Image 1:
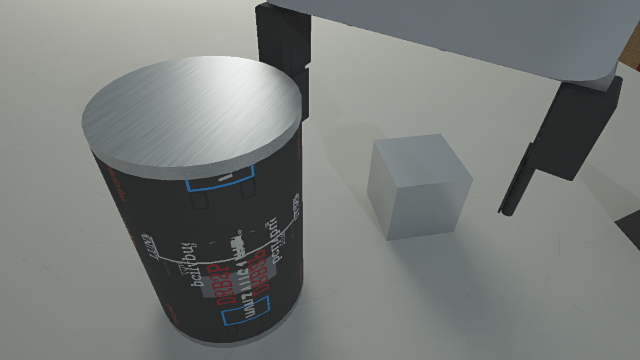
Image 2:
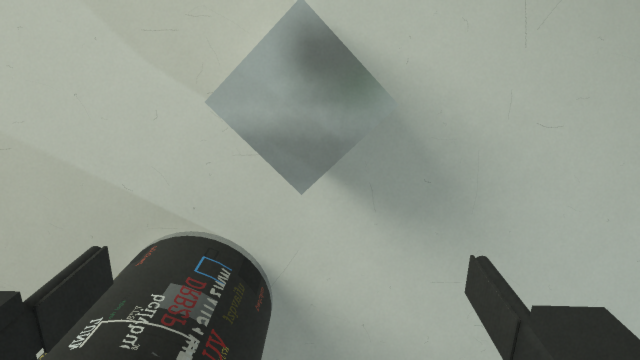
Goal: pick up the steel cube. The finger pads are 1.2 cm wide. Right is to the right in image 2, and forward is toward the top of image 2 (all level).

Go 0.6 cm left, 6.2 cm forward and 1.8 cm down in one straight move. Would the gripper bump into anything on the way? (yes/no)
no
